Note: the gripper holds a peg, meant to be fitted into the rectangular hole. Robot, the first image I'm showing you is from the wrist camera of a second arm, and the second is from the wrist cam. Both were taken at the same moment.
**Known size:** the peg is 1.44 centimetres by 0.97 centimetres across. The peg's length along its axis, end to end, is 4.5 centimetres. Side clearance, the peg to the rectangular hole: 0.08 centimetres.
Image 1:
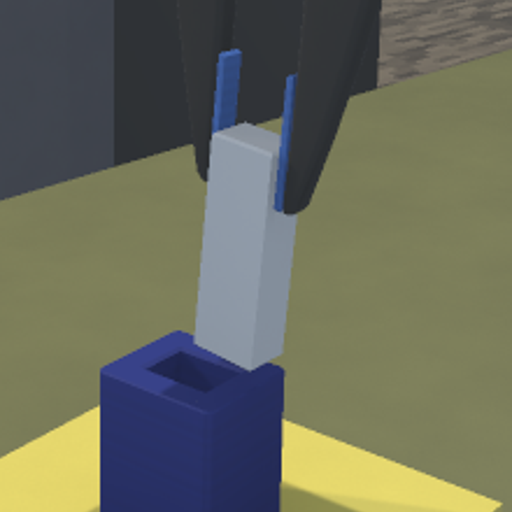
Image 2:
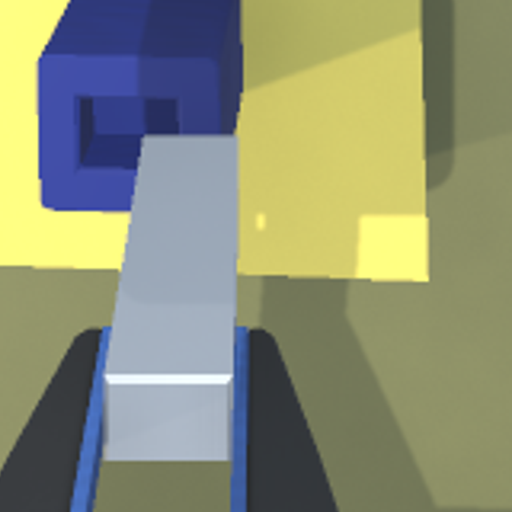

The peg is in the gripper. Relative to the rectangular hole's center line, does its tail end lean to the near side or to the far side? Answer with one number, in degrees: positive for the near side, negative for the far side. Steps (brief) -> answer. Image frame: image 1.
Tip at (237, 351)
30 mm back along its center line: (251, 209)
If it were straight, that would be at (241, 205)
The difference has a component of 3.3 px to the near side
At about 1.81 px/mm, that's 3.3 / 1.81 = 1.8 mm
Its tail end leans asin(1.8 / 30) = 3° that way, so its tip points to the far side
=> +3

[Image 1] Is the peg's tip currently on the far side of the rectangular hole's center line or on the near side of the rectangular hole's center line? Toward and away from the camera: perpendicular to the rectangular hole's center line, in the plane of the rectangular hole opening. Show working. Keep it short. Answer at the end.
Image 1: tip at (237, 351), rectangular hole at (192, 368)
Image 2: tip at (191, 165), rectangular hole at (128, 136)
Let g be the gap along the axis, d the offset away from image 1's camera, and s the offset to the right in image 1
s ≈ 8.9 mm
In image 1 it looks 3.3 mm out along the axis: 0.9 g + 0.44 d - 0.01 s = 3.3
In image 2 it looks 10.4 mm across the axis (right is positive): -0.85 d + 0.52 s = 10.4
Solving: g = 7.1 mm, d = -6.8 mm
=> Near side

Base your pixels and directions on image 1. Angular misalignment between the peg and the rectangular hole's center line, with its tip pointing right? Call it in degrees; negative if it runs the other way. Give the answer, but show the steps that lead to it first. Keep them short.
Tip at (237, 351)
30 mm back along its center line: (251, 209)
If it were straight, that would be at (241, 205)
The difference has a component of 10.0 px right
At about 5.29 px/mm, that's 10.0 / 5.29 = 1.9 mm
Its tail end leans asin(1.9 / 30) = 4° that way, so its tip points left
=> -4

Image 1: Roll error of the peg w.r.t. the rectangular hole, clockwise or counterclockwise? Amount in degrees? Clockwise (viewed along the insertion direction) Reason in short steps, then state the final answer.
Across its tip, its midline runs from (212, 338) to (263, 363)
Matched to the rectangular hole, that would run from (211, 339) to (264, 363)
So it's rolled about 2° clockwise
=> 2° clockwise
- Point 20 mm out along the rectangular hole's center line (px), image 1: (193, 275)
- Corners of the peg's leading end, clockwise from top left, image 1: (198, 346), (226, 331), (277, 356), (249, 371)
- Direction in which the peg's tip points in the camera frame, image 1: [-0.10, 0.95, 0.30]
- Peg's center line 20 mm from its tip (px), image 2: (182, 260)
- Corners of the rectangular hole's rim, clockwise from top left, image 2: (78, 99), (177, 101), (178, 173), (79, 170)
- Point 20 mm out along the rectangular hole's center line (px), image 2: (99, 222)
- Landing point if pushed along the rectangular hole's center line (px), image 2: (198, 136)
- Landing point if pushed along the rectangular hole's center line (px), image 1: (236, 384)

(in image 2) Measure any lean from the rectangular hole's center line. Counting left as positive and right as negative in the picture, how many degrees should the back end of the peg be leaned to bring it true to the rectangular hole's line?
5°

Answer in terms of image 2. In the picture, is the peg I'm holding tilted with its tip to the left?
Yes

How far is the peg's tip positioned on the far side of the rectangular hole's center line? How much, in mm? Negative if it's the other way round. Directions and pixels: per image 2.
-3.5

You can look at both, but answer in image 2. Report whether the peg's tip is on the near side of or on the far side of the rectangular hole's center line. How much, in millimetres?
3.5 mm to the near side
